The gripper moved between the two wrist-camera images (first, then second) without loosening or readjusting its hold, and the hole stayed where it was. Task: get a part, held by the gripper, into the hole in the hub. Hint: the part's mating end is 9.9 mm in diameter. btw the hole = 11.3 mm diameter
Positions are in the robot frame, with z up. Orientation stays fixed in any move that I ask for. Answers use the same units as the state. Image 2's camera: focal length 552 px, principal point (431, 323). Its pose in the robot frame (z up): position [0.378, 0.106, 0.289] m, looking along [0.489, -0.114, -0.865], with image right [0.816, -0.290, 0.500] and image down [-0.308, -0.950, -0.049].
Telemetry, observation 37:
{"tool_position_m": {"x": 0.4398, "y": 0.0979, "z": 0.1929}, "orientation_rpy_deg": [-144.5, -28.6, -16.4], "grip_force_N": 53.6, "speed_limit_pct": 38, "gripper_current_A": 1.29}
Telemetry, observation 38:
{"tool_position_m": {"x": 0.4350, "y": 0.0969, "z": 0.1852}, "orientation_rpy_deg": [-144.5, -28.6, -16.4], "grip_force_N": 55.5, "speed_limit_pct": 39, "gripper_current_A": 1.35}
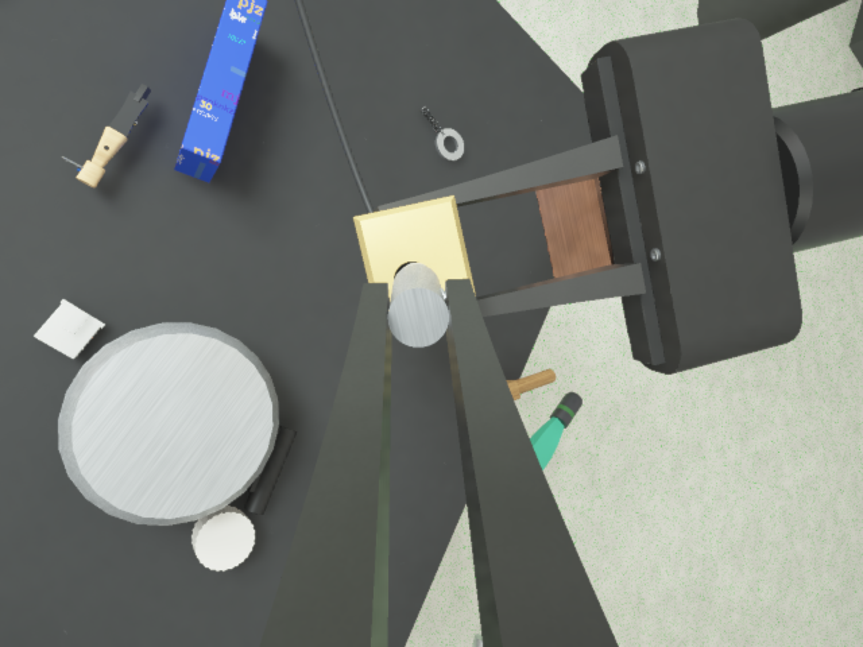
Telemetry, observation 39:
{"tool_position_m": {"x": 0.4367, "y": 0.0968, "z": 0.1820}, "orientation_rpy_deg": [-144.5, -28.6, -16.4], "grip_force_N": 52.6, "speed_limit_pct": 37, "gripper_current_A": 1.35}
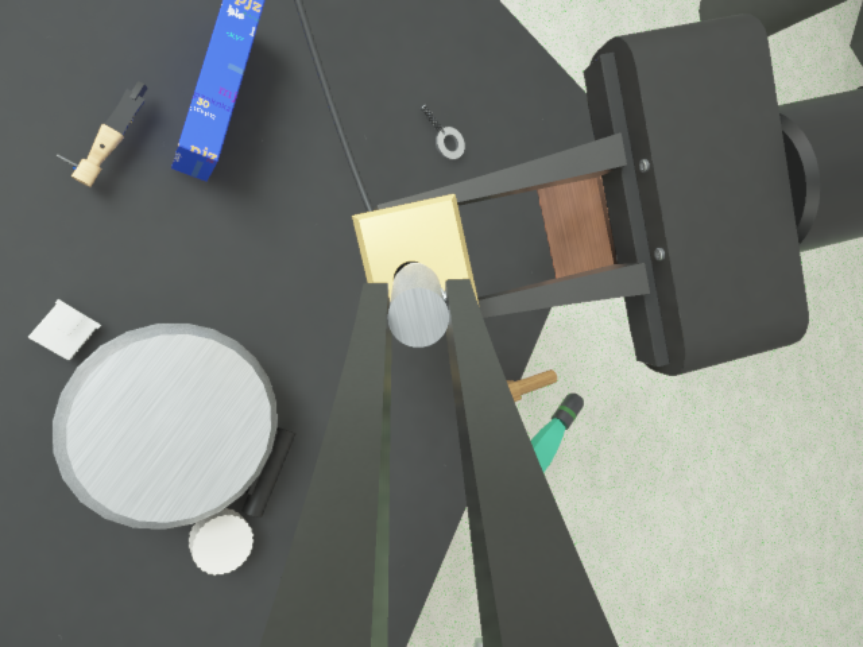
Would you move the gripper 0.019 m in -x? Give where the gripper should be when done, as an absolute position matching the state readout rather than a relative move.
{"x": 0.4177, "y": 0.0968, "z": 0.1820}

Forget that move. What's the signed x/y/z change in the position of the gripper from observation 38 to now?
{"x": 0.0017, "y": -0.0001, "z": -0.0032}
